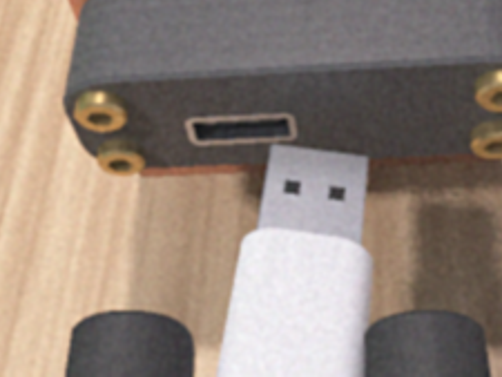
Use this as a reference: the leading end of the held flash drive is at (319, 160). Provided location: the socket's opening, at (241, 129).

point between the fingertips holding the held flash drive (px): (277, 339)
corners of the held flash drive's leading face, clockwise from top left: (271, 142), (368, 155), (366, 177), (271, 164)
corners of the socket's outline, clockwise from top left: (190, 121), (287, 117), (291, 136), (196, 141)
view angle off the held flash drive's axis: 56°
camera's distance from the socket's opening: 12.4 cm
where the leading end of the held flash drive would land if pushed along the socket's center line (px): (318, 124)
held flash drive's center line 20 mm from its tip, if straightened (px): (325, 333)
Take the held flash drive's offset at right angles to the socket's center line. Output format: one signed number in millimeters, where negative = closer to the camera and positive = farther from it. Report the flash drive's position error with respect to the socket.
-1.2
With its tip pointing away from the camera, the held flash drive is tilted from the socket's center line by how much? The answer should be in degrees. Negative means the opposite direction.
7
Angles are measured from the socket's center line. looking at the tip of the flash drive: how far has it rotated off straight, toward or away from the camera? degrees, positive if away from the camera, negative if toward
+7°
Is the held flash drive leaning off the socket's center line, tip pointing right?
yes
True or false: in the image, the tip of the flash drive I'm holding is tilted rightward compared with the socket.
True
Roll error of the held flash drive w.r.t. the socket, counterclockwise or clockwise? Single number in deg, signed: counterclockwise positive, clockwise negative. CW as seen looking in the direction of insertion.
-5
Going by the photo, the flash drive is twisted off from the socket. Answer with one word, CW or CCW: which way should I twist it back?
CCW
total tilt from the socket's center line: 11°
